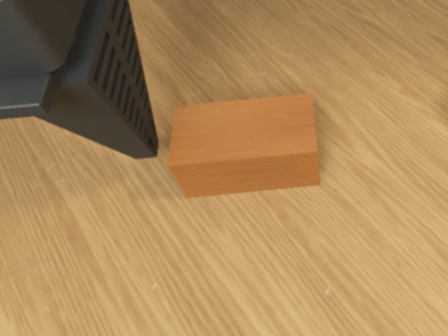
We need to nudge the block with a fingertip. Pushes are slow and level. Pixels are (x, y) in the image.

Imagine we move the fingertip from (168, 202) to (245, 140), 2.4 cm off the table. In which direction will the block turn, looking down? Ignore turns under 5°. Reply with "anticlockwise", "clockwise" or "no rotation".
clockwise
